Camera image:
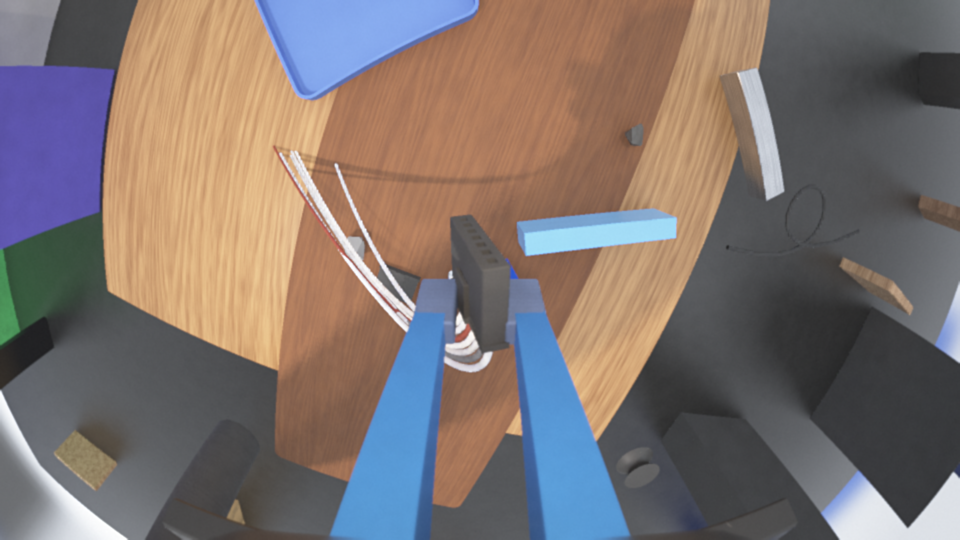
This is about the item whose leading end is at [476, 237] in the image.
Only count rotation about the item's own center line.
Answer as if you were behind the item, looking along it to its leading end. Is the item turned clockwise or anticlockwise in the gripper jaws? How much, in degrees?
clockwise, 17°
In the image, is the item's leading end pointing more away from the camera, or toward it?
toward
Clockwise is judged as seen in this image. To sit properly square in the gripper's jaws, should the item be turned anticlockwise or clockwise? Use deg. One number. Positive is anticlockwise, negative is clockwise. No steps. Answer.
-17
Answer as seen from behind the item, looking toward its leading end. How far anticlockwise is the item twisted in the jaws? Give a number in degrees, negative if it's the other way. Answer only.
-17
